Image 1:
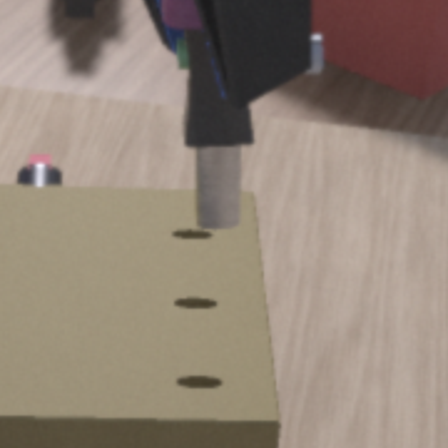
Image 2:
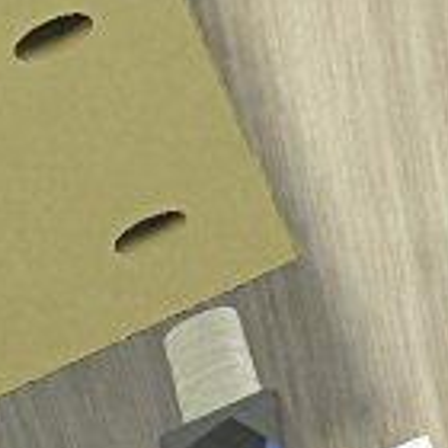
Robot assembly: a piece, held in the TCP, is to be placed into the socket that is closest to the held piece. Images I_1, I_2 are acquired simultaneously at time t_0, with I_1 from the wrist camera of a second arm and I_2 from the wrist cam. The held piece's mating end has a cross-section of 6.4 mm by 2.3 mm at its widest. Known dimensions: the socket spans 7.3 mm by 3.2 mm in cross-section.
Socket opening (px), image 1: (199, 382)
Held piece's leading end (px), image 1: (218, 225)
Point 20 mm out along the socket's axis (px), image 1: (206, 272)
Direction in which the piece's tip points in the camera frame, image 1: [0.02, 0.69, 0.72]
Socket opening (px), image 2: (150, 233)
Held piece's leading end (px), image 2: (199, 325)
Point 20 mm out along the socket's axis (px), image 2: (190, 339)
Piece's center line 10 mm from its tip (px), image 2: (220, 400)
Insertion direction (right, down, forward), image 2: [-0.23, -0.51, 0.83]
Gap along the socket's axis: 0.0254 m
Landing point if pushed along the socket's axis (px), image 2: (147, 190)
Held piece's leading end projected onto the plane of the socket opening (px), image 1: (208, 366)
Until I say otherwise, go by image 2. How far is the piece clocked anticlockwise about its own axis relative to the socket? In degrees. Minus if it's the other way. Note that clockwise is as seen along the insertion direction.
2
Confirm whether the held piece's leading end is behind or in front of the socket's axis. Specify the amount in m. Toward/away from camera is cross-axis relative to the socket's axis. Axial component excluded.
0.0042 m in front
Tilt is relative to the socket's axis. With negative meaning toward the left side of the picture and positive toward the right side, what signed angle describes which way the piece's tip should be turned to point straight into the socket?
-3°
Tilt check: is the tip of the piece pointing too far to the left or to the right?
right
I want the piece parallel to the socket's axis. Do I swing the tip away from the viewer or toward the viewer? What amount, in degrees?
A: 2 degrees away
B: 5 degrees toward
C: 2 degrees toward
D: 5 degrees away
D
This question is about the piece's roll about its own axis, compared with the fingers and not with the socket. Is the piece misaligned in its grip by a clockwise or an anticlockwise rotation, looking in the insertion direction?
Clockwise
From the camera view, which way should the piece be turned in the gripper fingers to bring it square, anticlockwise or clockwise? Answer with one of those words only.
anticlockwise
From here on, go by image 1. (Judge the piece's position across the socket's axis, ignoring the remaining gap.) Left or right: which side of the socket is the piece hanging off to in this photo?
right
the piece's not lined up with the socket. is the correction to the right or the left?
to the left
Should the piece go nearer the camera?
Yes
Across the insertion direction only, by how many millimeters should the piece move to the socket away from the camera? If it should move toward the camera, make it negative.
-4.2 mm
